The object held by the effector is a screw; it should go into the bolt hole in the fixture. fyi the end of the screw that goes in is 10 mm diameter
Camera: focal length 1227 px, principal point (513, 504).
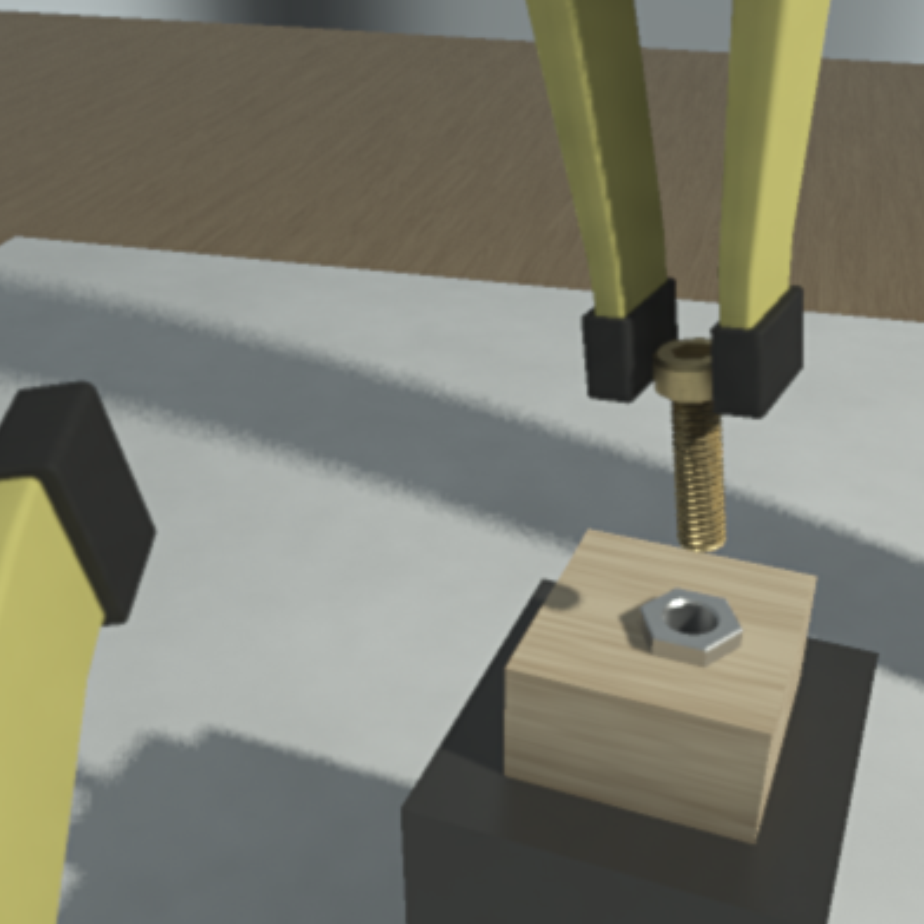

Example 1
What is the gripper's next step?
Tilt the screw's top 7° right, pivoting on its tip. Move the screw 0.5 mm left and 3.8 mm to the far side. Then slide it straight in.
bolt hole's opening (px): (690, 617)
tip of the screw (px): (701, 540)
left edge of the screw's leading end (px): (678, 540)
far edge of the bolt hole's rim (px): (692, 601)
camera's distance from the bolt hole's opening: 26.8 cm
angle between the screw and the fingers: 0°
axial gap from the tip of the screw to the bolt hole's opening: 22.1 mm
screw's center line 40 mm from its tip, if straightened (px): (721, 360)
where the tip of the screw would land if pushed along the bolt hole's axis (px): (692, 628)
